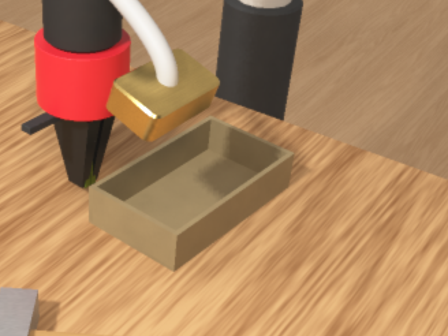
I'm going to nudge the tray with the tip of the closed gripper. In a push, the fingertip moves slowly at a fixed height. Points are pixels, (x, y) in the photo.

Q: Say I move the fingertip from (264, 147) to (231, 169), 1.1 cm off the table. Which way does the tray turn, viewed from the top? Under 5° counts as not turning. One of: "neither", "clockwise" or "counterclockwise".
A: neither

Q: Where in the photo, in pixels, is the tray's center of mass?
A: (193, 192)
